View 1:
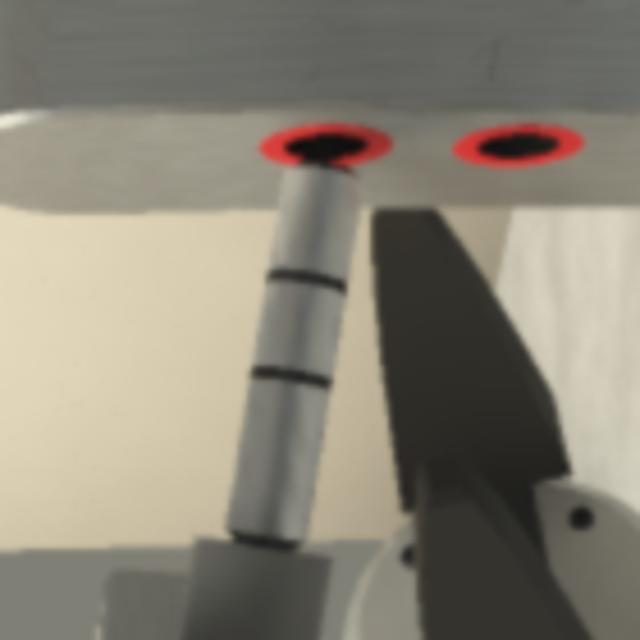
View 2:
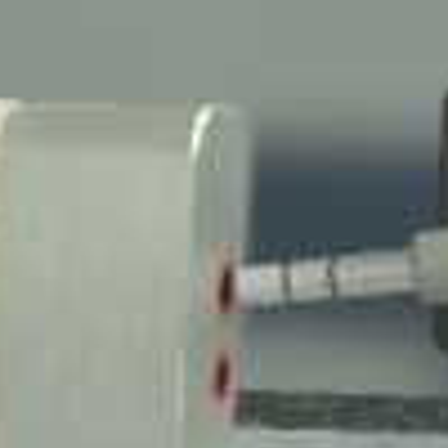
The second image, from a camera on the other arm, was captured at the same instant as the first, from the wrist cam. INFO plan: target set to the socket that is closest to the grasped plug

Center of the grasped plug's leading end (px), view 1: [326, 167]
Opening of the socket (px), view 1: [326, 146]
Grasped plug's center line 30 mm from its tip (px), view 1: [263, 547]
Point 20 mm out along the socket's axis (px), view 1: [335, 397]
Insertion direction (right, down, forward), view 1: [-0.04, -0.99, 0.10]
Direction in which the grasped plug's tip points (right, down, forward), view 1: [0.16, -0.99, 0.05]
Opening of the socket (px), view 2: [226, 287]
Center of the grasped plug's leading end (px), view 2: [236, 288]
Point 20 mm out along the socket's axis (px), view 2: [347, 298]
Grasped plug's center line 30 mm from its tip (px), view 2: [422, 268]
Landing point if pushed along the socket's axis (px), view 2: [226, 287]
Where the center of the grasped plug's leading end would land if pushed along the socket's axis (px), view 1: [325, 146]
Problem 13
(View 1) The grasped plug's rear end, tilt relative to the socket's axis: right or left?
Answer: Left
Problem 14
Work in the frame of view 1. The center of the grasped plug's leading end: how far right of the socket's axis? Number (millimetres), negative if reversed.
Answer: 0
